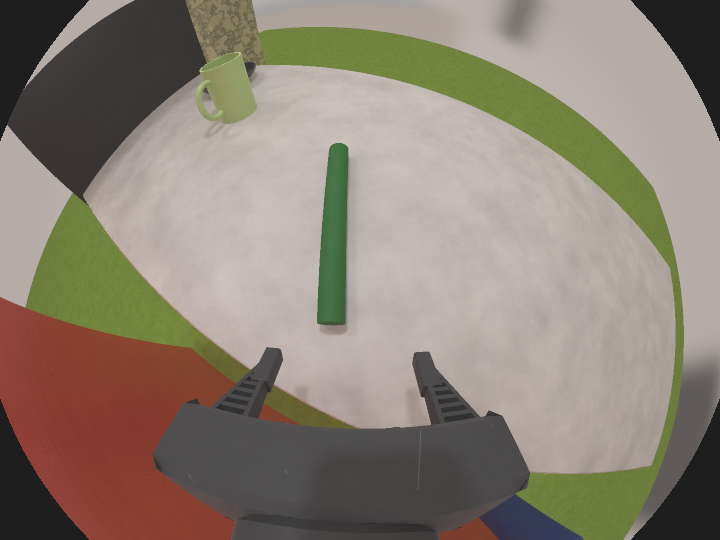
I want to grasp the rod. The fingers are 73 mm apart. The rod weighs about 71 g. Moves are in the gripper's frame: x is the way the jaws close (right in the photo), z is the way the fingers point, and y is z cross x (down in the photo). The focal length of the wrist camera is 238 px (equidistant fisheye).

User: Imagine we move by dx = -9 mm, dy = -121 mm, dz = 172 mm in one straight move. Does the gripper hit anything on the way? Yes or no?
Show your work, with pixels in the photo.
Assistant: Path of the gripper's tip: [346, 358] to [347, 158]
Height above the table: 67 mm to 13 mm
Nothing is in the way.
Answer: No

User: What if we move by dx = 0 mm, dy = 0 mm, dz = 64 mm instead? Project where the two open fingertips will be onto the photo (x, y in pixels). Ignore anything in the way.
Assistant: [304, 302] and [397, 305]

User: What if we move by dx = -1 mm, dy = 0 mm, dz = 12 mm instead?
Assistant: [286, 341] and [407, 344]

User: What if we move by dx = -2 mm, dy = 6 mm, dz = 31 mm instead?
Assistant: [293, 332] and [400, 335]

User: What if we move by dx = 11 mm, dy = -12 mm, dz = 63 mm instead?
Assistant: [317, 289] and [412, 290]

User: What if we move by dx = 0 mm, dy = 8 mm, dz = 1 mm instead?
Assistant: [285, 364] and [410, 368]

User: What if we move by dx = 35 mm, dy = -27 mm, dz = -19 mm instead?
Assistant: [340, 339] and [497, 334]

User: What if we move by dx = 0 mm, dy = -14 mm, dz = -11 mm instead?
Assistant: [273, 347] and [420, 351]
